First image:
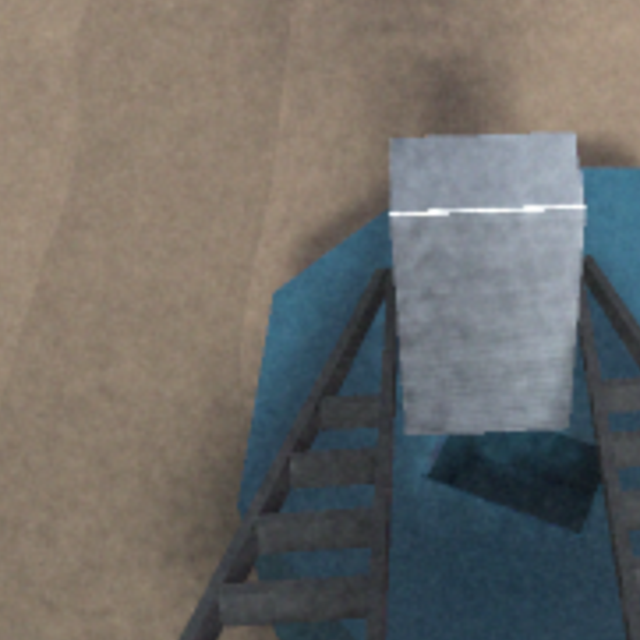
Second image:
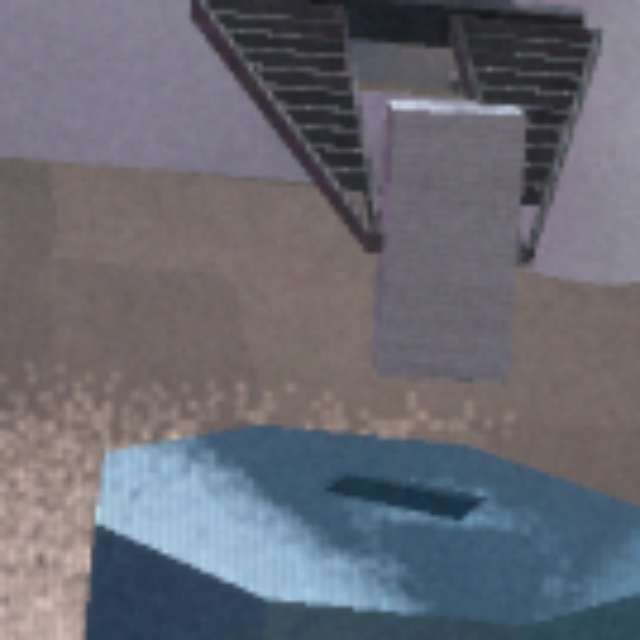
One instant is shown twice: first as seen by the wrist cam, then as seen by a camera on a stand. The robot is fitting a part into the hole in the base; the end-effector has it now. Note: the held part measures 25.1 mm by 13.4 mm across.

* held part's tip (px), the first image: (485, 394)
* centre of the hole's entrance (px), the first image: (520, 460)
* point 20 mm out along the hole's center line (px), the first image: (517, 392)
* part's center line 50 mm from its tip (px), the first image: (485, 180)
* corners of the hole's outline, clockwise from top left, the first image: (465, 396), (611, 448), (580, 531), (427, 473)
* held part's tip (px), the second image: (438, 371)
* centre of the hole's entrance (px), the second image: (401, 493)
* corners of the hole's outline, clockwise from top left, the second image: (320, 488), (348, 469), (481, 498), (456, 519)
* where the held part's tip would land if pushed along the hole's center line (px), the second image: (425, 491)
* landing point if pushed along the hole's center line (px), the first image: (490, 476)
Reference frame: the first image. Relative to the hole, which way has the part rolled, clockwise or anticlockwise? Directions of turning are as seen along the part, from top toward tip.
anticlockwise
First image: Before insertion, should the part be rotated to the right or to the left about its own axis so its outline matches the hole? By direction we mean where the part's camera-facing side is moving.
left
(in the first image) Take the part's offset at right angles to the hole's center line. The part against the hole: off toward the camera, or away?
toward the camera
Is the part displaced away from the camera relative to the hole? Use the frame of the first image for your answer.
No
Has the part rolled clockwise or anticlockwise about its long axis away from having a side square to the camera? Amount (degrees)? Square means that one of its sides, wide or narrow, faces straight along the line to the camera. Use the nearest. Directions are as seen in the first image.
anticlockwise, 3°
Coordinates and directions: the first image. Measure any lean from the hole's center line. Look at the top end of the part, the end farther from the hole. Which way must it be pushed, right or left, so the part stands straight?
Left
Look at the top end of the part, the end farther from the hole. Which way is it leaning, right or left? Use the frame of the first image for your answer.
Right
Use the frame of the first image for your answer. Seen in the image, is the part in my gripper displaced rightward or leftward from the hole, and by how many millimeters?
Leftward, 5 mm
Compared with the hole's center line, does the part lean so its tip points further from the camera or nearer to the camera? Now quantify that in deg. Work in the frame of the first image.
further, 1°
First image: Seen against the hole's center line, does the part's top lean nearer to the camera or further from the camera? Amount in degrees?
nearer, 1°
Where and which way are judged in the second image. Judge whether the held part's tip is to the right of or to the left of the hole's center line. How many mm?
right, 5 mm
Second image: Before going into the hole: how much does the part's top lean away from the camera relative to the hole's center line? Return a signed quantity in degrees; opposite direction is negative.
1
